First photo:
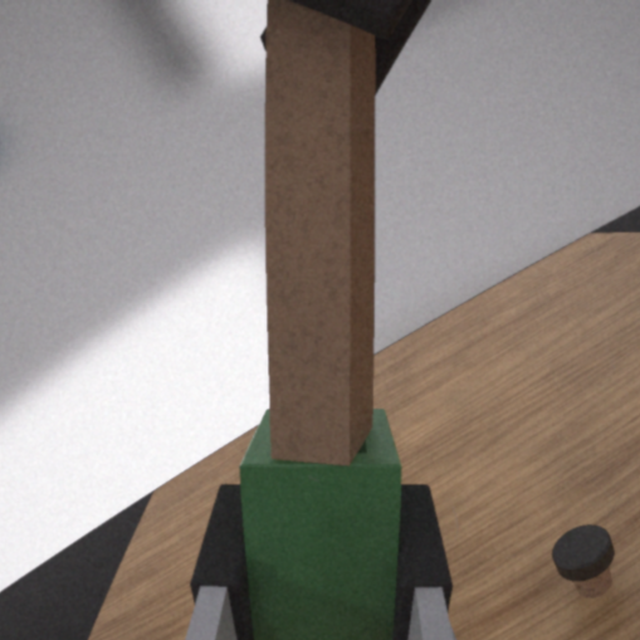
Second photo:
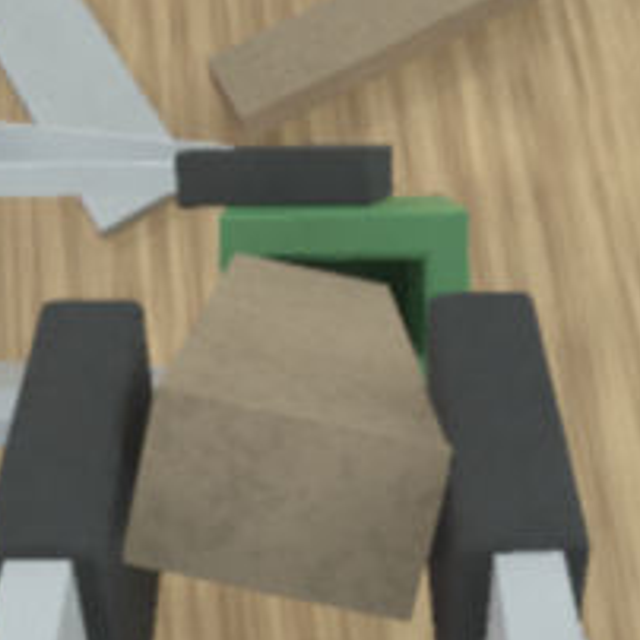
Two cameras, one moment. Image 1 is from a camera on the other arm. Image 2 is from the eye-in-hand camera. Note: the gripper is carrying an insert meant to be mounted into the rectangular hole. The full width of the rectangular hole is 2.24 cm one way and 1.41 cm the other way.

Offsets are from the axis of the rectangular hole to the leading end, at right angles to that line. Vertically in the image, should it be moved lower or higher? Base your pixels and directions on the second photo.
Higher
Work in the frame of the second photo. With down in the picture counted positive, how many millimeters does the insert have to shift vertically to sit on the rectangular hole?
-0.9 mm
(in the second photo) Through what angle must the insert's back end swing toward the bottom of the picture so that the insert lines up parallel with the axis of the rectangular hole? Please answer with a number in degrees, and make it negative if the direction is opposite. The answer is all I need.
0
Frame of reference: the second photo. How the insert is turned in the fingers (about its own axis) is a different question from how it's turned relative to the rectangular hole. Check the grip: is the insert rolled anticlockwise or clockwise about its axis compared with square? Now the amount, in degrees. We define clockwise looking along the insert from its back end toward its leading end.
Clockwise, 14°
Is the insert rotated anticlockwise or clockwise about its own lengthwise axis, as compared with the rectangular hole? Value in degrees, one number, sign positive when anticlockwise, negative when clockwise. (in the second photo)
-14
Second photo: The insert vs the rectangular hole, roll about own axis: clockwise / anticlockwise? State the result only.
Clockwise
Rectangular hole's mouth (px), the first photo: [322, 432]
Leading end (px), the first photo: [326, 441]
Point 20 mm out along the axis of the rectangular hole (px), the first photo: [322, 329]
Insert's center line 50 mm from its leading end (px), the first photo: [325, 162]
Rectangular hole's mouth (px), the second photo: [345, 309]
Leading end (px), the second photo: [301, 316]
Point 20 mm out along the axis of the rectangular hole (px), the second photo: [348, 331]
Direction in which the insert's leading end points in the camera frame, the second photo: [0.01, -0.09, 1.00]
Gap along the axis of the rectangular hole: 0.2 mm
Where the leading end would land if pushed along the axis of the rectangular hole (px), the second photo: [301, 315]
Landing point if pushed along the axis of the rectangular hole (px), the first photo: [326, 442]
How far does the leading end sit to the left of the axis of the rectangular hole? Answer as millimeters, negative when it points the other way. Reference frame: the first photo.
-0.6
